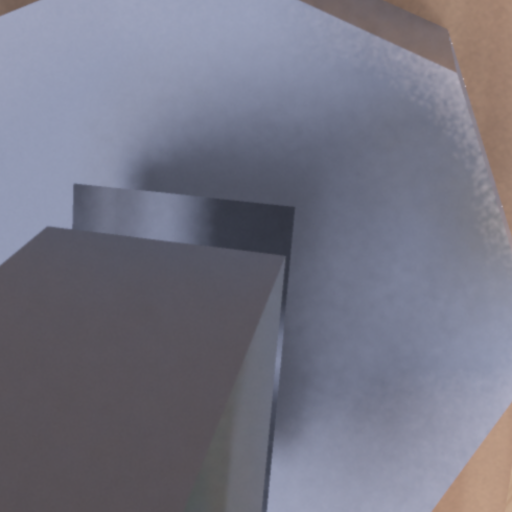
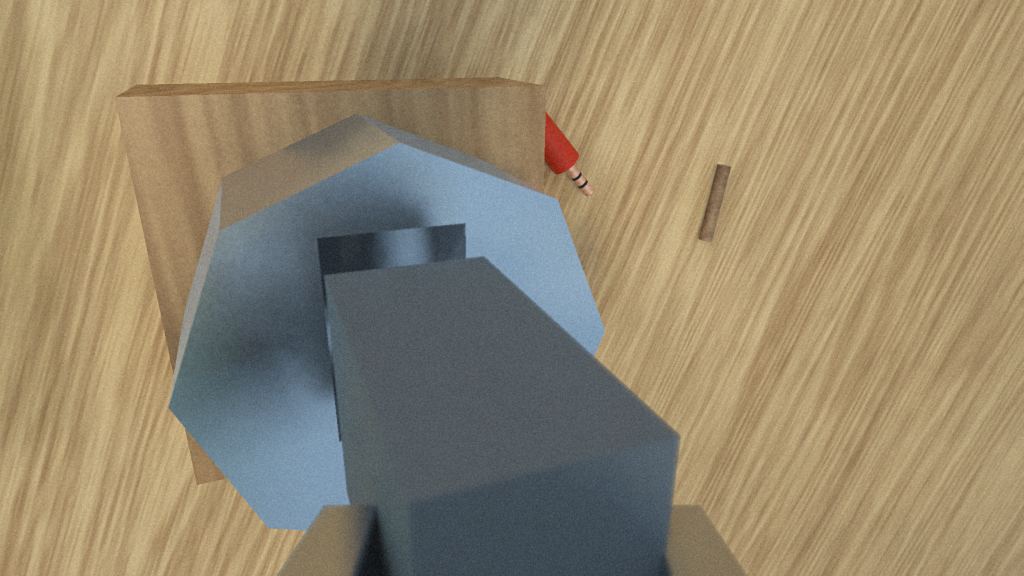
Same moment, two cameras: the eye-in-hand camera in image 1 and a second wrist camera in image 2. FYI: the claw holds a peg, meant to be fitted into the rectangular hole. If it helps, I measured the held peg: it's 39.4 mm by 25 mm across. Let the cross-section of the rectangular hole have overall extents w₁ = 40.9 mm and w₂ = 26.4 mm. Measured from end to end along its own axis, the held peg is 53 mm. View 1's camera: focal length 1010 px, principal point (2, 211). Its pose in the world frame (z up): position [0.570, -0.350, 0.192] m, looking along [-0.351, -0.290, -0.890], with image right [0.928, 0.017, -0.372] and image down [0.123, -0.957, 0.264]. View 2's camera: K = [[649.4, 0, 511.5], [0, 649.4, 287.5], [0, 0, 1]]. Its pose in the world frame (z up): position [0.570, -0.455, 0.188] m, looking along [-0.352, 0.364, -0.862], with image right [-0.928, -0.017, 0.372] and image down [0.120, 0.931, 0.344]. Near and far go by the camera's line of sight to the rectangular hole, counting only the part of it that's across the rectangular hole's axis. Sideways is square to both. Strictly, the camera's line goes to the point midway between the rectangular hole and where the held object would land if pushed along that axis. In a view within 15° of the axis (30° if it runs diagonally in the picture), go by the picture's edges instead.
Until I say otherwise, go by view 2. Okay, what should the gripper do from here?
Move the peg 2 mm right. Then slide it straight in.
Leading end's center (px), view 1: (151, 412)
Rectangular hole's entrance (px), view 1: (170, 353)
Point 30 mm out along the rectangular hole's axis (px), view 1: (102, 473)
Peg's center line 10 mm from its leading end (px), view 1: (127, 456)
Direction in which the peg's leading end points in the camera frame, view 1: [0.37, -0.26, 0.89]
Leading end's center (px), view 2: (413, 377)
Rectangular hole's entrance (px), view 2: (400, 335)
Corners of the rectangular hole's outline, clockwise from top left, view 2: (316, 238), (465, 223), (469, 414), (339, 441)
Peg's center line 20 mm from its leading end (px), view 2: (448, 444)
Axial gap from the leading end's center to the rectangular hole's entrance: 16 mm
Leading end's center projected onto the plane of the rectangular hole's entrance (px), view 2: (392, 337)
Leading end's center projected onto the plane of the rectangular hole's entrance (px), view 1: (183, 354)

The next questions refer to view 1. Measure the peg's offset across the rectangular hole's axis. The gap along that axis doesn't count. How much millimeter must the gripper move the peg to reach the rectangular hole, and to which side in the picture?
1 mm to the left
